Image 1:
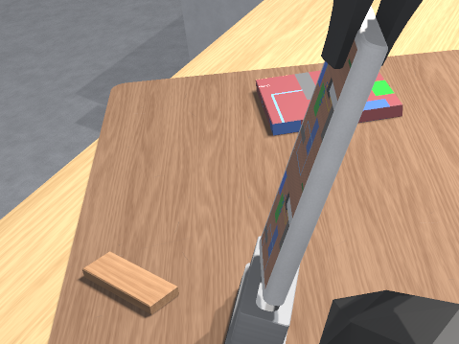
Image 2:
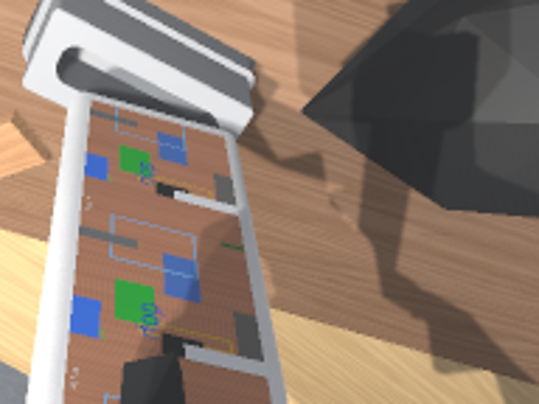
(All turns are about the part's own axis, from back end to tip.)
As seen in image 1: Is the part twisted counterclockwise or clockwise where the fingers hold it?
clockwise

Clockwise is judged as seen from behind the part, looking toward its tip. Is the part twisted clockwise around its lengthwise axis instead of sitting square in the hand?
yes
